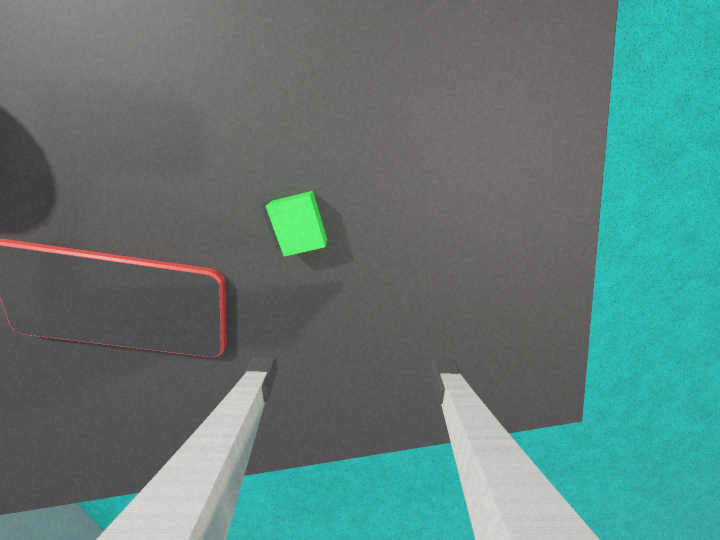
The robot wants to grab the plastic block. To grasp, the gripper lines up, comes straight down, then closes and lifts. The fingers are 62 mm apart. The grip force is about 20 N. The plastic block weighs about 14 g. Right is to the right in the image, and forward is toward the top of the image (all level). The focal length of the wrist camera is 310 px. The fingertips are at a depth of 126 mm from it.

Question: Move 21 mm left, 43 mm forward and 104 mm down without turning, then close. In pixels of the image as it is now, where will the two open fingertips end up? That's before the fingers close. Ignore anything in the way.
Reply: (275, 203) and (370, 205)

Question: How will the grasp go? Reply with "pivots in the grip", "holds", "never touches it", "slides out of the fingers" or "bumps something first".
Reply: bumps something first

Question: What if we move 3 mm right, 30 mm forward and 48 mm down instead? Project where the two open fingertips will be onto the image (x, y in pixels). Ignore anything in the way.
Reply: (299, 252) and (421, 254)

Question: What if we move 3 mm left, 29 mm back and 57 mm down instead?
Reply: (299, 338) and (401, 340)
